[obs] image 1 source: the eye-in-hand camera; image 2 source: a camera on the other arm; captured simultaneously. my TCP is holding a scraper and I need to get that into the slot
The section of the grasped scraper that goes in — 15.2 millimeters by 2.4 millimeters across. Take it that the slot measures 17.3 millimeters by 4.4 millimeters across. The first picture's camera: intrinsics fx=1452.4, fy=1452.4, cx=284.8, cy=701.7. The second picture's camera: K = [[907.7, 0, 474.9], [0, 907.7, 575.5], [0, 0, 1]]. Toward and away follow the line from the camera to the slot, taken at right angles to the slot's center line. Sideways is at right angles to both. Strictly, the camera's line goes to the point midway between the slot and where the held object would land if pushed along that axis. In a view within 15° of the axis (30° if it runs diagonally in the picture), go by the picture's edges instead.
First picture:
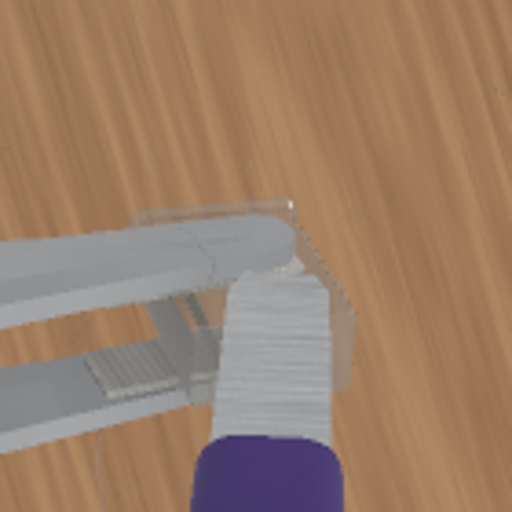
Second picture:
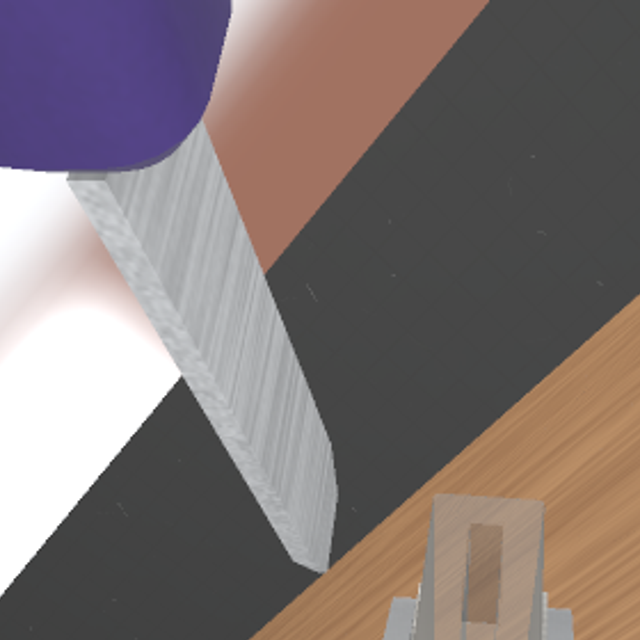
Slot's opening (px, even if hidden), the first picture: [273, 361]
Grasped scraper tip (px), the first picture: [279, 276]
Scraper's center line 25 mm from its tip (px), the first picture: [275, 349]
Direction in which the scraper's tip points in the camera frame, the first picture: [0.02, -0.64, 0.77]
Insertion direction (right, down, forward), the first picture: [-0.29, -0.68, 0.67]
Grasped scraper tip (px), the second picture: [327, 532]
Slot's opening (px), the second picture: [483, 569]
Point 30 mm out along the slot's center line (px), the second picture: [494, 376]
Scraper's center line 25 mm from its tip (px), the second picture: [272, 417]
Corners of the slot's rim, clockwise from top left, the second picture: [470, 521], [503, 523], [497, 622], [461, 619]
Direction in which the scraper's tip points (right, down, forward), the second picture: [0.07, 0.40, 0.91]
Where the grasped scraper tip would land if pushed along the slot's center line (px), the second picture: [332, 570]
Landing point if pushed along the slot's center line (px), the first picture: [267, 255]

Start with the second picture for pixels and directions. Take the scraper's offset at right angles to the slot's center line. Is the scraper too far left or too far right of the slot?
left

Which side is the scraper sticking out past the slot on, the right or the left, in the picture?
left

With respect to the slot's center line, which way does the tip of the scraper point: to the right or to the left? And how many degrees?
7° right

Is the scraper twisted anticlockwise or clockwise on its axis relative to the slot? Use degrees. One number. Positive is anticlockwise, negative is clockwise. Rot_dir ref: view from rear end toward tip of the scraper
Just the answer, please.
0

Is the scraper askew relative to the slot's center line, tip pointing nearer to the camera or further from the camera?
Further

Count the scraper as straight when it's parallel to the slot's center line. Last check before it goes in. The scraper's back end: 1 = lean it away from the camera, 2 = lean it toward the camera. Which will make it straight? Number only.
1
